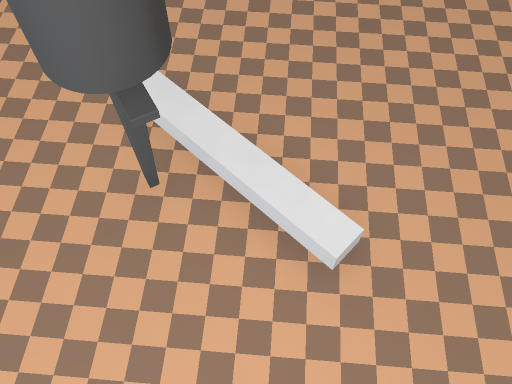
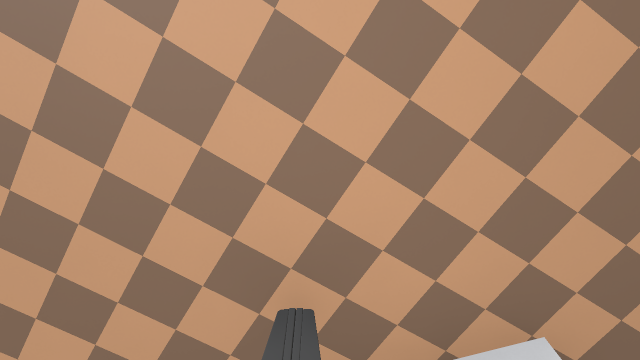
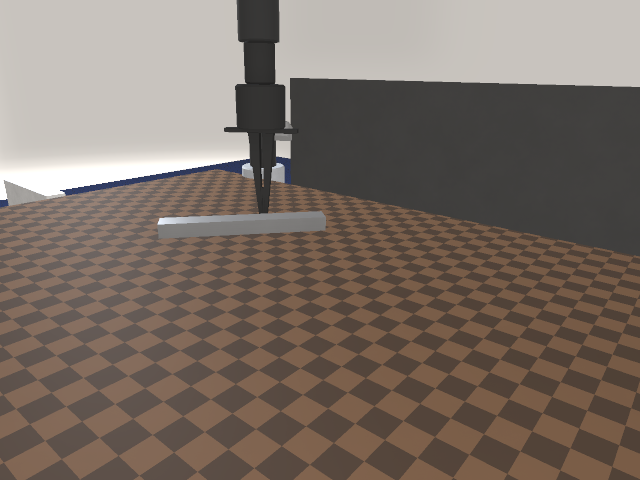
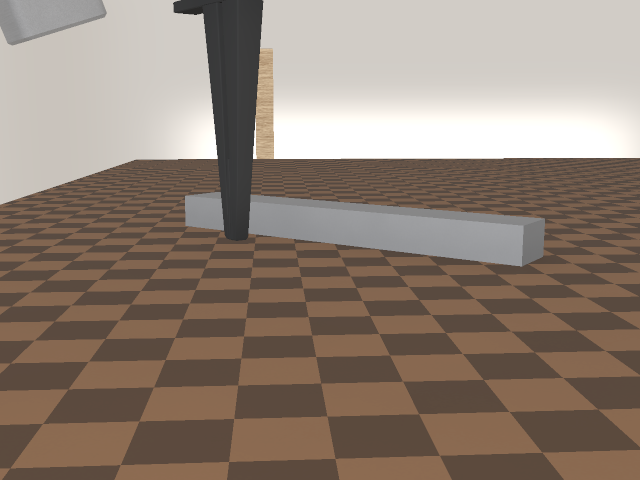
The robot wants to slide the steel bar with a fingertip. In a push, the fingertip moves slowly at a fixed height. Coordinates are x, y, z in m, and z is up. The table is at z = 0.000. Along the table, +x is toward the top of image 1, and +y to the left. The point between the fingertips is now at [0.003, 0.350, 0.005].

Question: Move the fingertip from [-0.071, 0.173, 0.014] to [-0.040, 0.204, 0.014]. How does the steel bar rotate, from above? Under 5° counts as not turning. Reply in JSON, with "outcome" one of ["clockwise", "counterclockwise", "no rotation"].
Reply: {"outcome": "no rotation"}
